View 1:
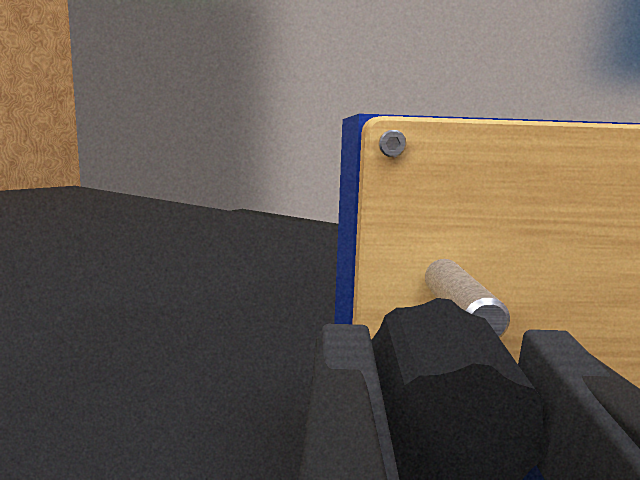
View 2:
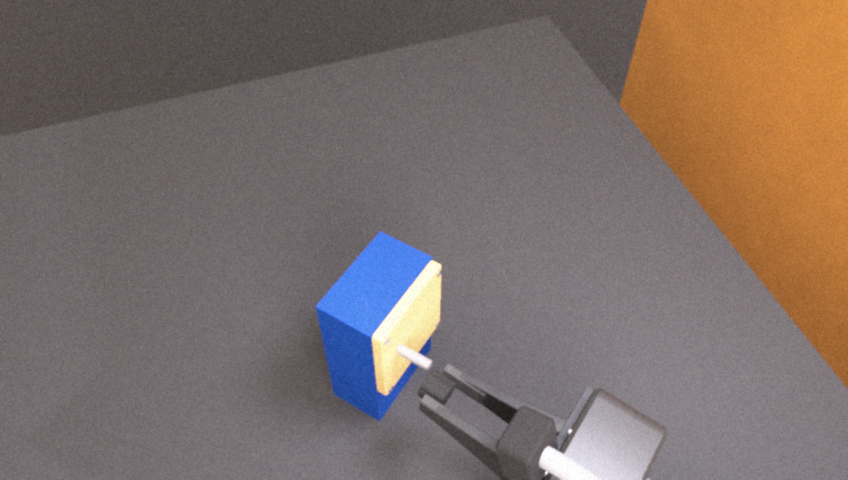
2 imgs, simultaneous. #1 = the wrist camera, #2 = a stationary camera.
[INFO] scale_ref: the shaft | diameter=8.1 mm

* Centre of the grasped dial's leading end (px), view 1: [429, 360]
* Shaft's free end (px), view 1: [488, 322]
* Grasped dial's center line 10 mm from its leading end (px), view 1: [444, 397]
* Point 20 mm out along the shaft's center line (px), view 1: [545, 381]
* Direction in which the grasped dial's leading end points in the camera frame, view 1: [0.00, -0.31, 0.95]
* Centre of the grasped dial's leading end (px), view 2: [425, 382]
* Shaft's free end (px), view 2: [429, 365]
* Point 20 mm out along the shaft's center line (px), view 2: [453, 379]
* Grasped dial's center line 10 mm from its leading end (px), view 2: [437, 389]
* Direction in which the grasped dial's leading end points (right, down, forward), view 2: [-0.83, -0.49, 0.27]
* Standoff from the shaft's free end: 2.6 mm
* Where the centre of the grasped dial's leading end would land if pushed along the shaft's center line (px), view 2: [422, 380]
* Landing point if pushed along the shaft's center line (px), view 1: [425, 353]

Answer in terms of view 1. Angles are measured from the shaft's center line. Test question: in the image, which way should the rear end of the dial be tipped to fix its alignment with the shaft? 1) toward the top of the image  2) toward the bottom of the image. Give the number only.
1

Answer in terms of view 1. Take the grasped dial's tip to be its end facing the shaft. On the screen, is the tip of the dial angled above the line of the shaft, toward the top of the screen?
Yes

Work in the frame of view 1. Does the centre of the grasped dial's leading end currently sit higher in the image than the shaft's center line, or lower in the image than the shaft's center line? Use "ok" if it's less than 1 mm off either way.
Lower

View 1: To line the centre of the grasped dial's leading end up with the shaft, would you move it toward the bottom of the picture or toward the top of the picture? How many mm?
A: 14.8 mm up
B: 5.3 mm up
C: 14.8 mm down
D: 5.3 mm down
B

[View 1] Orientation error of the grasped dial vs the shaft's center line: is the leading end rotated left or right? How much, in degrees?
2° right

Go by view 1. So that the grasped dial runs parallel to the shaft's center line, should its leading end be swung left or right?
Left

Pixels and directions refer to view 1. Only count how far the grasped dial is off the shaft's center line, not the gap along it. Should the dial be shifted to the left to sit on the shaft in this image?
No

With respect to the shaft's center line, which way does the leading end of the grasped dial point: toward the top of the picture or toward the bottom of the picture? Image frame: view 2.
Up

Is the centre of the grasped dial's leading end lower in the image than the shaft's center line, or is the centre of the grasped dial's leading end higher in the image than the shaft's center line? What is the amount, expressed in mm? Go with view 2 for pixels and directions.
11.5 mm lower

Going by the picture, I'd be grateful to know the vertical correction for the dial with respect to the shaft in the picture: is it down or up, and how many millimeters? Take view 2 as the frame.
Up, 11.5 mm
